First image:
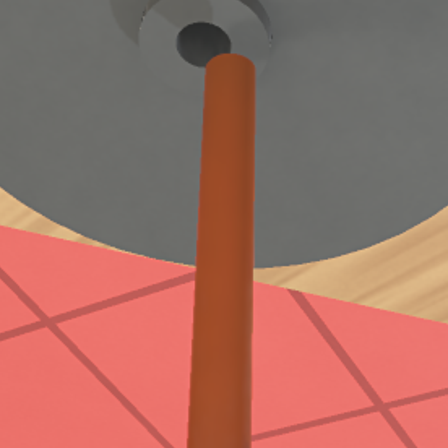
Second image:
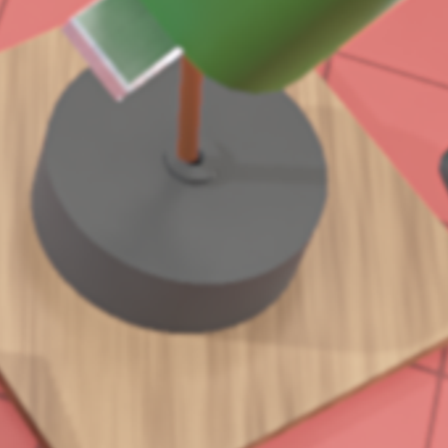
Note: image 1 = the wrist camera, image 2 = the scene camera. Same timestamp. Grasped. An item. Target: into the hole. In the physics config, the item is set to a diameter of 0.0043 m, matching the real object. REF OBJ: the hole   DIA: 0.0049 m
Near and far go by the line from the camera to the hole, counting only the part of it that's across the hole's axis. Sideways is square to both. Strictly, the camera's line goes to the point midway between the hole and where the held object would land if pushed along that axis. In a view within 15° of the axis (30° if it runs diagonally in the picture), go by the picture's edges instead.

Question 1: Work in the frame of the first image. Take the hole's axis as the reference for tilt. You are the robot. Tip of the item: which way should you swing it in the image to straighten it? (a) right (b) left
a

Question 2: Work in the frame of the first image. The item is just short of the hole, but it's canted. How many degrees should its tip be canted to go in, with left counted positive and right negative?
-6°

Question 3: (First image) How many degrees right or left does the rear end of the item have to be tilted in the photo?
6° left.

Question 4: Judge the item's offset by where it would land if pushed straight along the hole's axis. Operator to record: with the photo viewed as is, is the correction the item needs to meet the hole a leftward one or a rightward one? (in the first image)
Leftward

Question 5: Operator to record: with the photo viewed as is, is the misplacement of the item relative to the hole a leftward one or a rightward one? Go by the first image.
Rightward

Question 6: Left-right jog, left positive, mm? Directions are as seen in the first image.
2.7 mm

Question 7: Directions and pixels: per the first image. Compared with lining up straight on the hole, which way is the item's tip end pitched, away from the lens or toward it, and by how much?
Toward the lens, 8°
